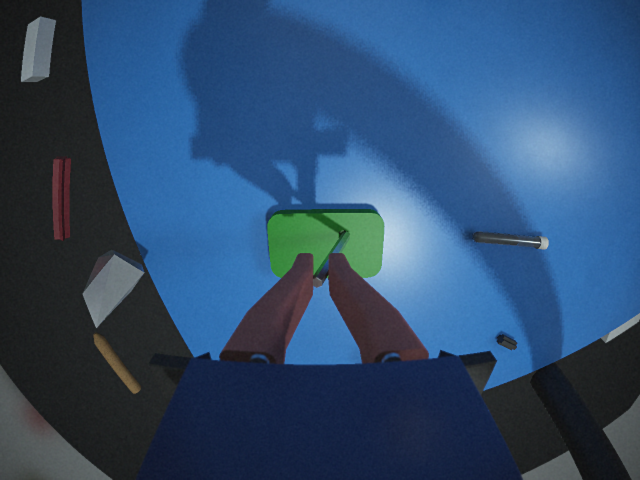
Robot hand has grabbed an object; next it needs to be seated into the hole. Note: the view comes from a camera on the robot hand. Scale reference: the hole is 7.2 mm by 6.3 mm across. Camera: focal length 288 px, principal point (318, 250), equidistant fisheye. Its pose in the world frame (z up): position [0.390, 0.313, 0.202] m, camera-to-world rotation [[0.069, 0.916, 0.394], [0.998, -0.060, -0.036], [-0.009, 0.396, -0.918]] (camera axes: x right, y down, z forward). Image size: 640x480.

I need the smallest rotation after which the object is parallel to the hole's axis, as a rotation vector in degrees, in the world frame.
[-17, 0, 0]

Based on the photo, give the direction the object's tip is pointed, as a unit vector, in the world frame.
[0.01, 0.29, -0.96]

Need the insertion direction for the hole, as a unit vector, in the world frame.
[0.00, 0.00, -1.00]

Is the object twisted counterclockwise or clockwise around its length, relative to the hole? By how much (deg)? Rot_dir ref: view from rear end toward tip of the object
Can't tell exactly from this view: probably between 17 degrees clockwise and 11 degrees counterclockwise. I'd look again from closer, or from another side.

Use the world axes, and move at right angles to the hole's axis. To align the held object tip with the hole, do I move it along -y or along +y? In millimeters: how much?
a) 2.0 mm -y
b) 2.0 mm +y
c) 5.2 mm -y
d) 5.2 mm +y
a

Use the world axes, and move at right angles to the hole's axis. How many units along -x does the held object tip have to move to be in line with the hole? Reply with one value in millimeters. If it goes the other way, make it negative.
-0.3
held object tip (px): (346, 235)
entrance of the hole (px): (343, 234)
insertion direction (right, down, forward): [0.01, -0.40, 0.92]
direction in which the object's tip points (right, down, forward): [0.30, -0.39, 0.87]
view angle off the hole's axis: 21 degrees
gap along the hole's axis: 2.1 mm
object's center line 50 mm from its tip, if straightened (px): (353, 267)
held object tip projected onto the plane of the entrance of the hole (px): (346, 234)
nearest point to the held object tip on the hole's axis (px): (343, 235)
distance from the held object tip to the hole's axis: 2.0 mm
